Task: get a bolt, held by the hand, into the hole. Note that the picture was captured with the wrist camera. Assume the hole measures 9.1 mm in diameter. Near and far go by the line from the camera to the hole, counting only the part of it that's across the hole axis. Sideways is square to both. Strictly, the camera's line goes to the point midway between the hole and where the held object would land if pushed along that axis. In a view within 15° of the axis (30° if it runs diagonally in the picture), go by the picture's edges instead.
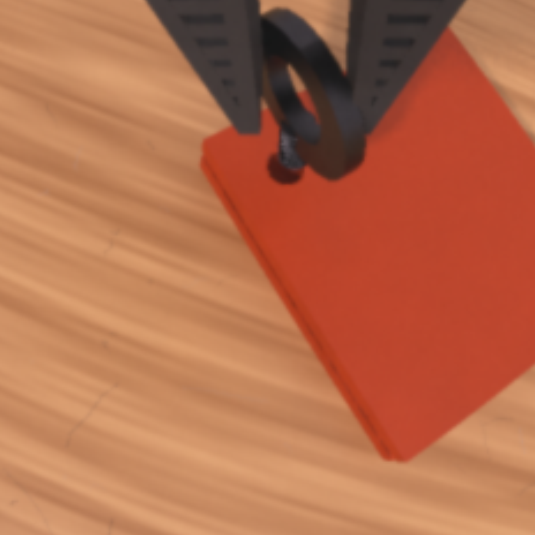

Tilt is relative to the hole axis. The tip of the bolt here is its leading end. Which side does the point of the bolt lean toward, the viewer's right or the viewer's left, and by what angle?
The viewer's right, 7°
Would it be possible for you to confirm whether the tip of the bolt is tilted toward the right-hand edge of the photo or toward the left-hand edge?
It is tilted toward the right-hand edge.
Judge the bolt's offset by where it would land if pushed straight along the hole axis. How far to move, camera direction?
1.5 mm away from the camera.
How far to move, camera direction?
1.5 mm away from the camera.
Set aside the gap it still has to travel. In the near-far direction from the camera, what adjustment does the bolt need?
Move it farther from the camera.
